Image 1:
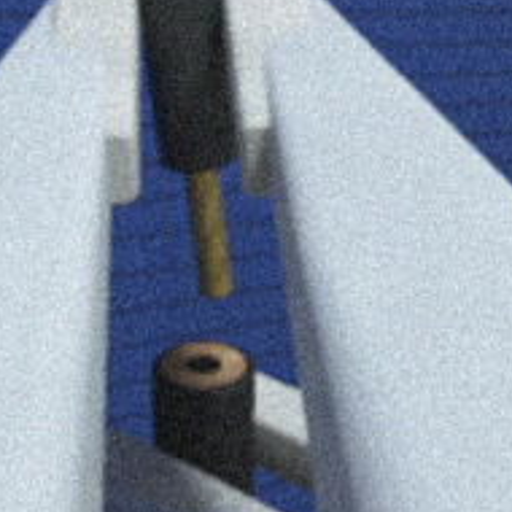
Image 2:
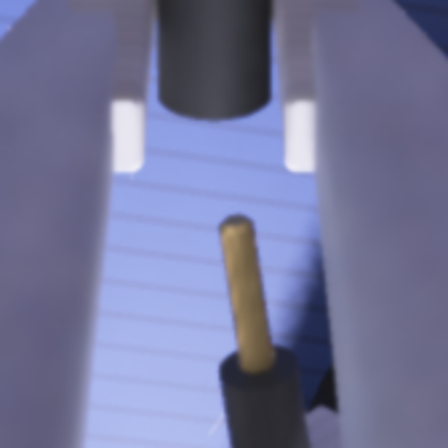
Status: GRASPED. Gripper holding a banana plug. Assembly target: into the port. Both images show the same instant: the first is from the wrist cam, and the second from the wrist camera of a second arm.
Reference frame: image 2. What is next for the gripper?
Swing the banana plug's tail end 8° left, pivoting on its tip. Move the banana plug 2.2 mm left and 4.5 mm to the far side. Then push it straight in.

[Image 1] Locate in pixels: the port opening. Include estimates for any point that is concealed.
(203, 364)

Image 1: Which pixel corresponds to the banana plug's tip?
(215, 292)

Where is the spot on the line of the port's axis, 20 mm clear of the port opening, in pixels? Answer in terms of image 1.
(201, 211)

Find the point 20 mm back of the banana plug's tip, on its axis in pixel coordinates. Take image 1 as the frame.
(196, 138)

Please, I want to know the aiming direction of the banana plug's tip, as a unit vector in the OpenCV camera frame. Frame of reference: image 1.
[0.12, 0.93, 0.34]

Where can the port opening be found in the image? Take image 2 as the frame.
(214, 99)

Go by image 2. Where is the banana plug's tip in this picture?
(235, 220)

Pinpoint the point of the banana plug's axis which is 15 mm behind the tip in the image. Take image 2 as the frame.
(254, 342)

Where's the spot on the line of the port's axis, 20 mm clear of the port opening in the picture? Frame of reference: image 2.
(215, 265)

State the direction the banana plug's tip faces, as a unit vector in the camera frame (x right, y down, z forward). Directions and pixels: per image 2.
[-0.14, -0.96, -0.26]

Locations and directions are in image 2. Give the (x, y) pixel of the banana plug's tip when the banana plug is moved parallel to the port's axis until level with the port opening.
(235, 116)

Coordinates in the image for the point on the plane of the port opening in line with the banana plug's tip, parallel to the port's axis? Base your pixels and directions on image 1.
(216, 386)

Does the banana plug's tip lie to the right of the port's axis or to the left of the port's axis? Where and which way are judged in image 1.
right

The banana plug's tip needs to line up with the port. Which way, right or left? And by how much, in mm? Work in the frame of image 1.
1.6 mm left
